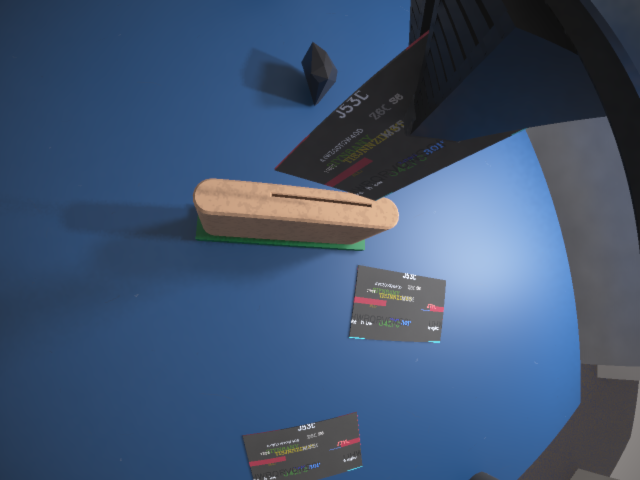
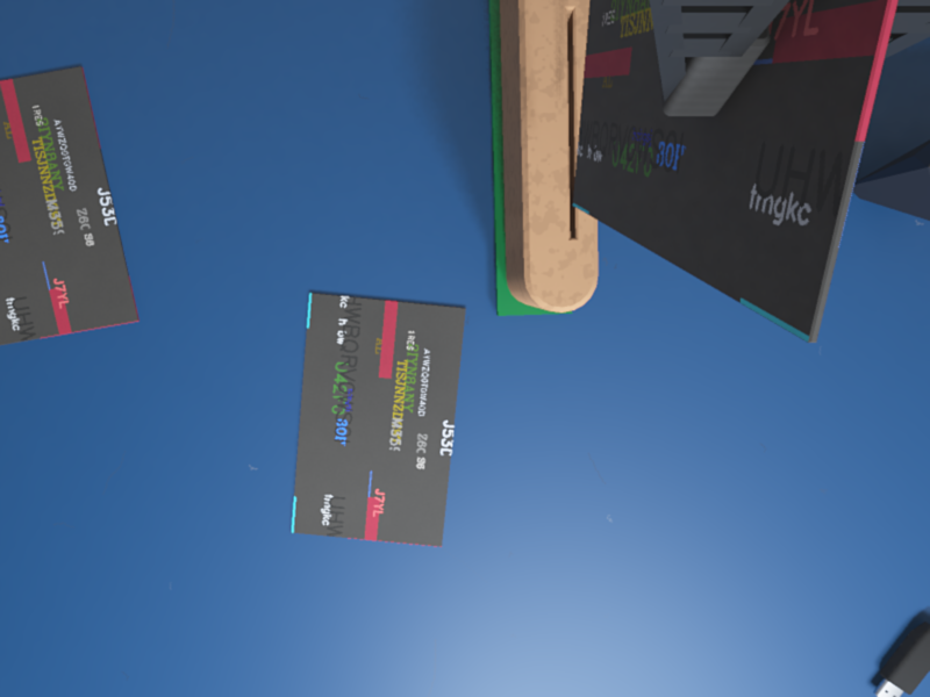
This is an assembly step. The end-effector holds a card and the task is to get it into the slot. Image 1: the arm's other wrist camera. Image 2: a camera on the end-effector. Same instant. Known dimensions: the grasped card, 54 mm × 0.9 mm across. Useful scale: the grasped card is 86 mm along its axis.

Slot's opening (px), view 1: [324, 200]
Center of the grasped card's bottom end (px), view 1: [330, 186]
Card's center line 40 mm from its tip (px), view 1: [396, 143]
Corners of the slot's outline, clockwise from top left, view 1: [273, 193], [369, 204], [369, 206], [273, 196]
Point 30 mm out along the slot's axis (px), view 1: [345, 179]
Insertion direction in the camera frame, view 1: [-0.30, 0.18, 0.94]
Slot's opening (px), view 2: [571, 125]
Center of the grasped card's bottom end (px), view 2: [585, 74]
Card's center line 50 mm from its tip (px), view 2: [693, 63]
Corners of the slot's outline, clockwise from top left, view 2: [567, 12], [573, 12], [576, 234], [570, 234]
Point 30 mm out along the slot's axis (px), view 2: [600, 88]
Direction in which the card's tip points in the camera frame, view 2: [-0.10, -0.37, 0.92]
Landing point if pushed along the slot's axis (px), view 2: [565, 105]
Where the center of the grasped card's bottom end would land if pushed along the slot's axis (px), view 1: [315, 201]

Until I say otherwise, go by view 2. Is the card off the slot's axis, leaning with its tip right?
No

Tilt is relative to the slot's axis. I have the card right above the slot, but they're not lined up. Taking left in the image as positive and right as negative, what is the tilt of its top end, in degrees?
-6°

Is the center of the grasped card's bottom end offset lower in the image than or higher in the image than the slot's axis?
Higher

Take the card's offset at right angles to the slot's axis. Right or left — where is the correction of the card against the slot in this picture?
Right

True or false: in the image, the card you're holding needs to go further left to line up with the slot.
False

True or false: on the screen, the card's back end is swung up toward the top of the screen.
False

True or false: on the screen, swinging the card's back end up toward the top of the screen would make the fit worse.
False

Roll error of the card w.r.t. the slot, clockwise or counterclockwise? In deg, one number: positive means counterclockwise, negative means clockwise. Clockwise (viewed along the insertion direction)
-2

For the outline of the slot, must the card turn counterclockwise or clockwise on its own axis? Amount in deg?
Counterclockwise, 2°

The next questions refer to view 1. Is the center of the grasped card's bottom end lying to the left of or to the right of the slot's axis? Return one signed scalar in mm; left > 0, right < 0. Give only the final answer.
5

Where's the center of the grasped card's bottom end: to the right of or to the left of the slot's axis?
Left
